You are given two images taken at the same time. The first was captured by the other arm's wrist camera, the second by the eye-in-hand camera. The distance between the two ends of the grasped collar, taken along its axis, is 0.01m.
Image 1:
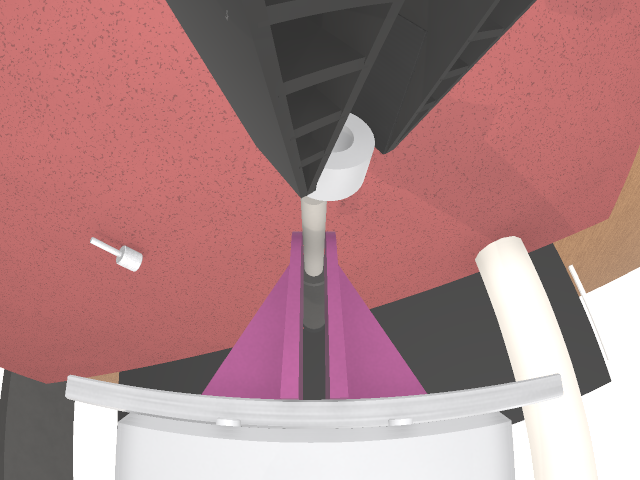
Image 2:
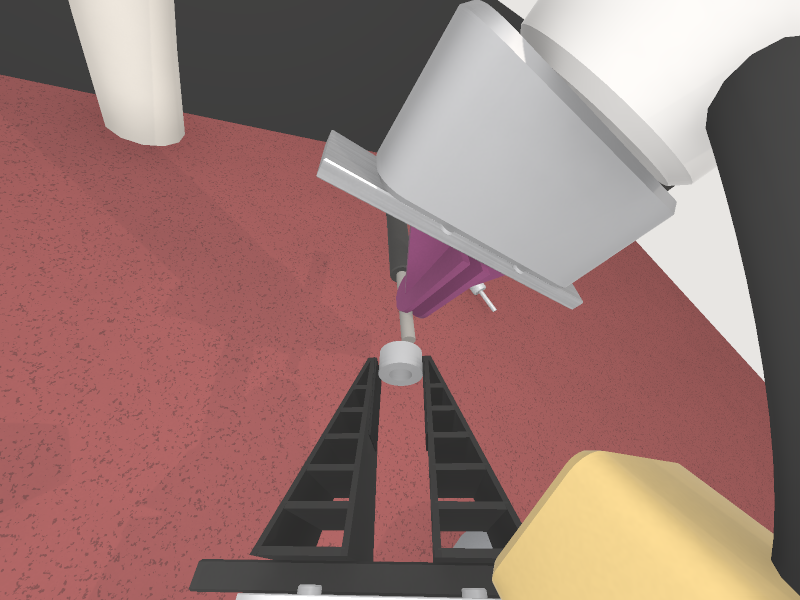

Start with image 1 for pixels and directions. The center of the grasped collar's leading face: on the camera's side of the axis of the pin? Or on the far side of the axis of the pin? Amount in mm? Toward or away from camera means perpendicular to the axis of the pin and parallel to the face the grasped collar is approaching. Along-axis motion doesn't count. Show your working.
Image 1: leading end at (325, 169), pin at (313, 193)
Image 2: leading end at (400, 352), pin at (408, 340)
Let g be the gap along the axis, d the offset away from image 1's camera, and s the offset to the right in image 1
s ≈ 2.4 mm
In image 1 it looks 5.3 mm out along the axis: 0.59 g + 0.81 d - 0.02 s = 5.3
In image 2 it looks 4.7 mm out along the axis: 0.83 g + 0.44 d - 0.35 s = 4.7
Solving: g = 5.2 mm, d = 2.8 mm
Final answer: 2.8 mm to the far side
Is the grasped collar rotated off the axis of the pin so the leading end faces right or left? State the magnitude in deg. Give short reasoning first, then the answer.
Leading end at (325, 169)
10 mm back along its center line: (331, 136)
If it were straight, that would be at (326, 136)
The difference has a component of 4.5 px right
At about 5.16 px/mm, that's 4.5 / 5.16 = 0.9 mm
Its rear end leans asin(0.9 / 10) = 5° that way, so its leading end points left
Final answer: 5° left
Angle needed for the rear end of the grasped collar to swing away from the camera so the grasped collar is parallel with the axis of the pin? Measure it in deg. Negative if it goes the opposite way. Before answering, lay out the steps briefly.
If it were straight, the grasped collar would be seen about 40° from end-on
It's seen about 41° from end-on
Its rear end leans 41 - 40 = 1° away from the camera, so its leading end points towards the camera
Final answer: -1
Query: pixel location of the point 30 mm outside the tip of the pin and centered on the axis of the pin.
(314, 83)
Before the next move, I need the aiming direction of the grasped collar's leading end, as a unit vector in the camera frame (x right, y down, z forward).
[-0.10, 0.48, 0.87]
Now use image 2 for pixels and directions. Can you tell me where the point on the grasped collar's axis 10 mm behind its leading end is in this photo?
(400, 374)
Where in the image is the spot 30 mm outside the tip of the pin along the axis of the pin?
(415, 410)
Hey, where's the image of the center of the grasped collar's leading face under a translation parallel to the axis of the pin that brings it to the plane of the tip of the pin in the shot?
(400, 342)
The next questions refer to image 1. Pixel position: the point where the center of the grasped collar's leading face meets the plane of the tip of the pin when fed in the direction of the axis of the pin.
(324, 183)
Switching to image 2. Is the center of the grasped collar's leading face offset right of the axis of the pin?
no
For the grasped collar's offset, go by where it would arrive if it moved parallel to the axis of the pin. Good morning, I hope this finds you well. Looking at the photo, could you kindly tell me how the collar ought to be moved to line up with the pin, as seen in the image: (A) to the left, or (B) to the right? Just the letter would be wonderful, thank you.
B
